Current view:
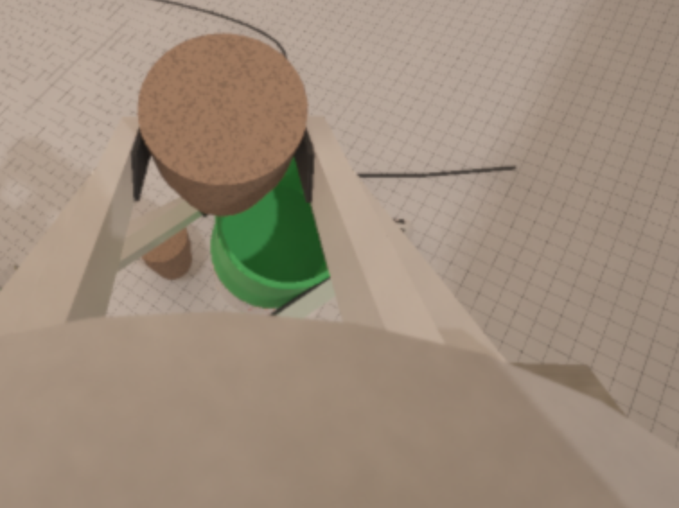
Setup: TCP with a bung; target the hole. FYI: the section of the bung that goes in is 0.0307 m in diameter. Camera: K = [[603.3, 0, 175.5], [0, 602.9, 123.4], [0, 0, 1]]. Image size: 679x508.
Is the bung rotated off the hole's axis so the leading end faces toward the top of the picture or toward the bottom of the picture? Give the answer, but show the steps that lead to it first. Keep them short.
Leading end at [221, 168]
30 mm back along its center line: [221, 112]
If it were straight, that would be at [221, 128]
The difference has a component of 15.8 px toward the top of the picture
At about 4.82 px/mm, that's 15.8 / 4.82 = 3.3 mm
Its rear end leans asin(3.3 / 30) = 6° that way, so its leading end points toward the bottom of the picture
=> down

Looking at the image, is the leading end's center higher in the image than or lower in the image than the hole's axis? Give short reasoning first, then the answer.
Leading end at [221, 168], hole at [285, 215]
Gap along the axis ≈ 3.1 mm
Pushed straight in, it lands at [221, 171]
Its miss has a component of 45.6 px toward the top of the picture
Scale that way ≈ 4.06 px/mm
Offset = 45.6 / 4.06 = 11.2 mm
=> higher

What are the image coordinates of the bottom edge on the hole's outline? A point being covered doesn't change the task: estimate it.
[289, 282]

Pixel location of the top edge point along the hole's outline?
[281, 153]

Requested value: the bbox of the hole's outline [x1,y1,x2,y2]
[220, 153, 351, 282]

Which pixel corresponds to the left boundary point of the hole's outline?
[220, 216]

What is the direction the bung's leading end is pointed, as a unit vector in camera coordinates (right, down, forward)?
[0.07, 0.43, 0.90]

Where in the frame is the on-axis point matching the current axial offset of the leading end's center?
[286, 213]
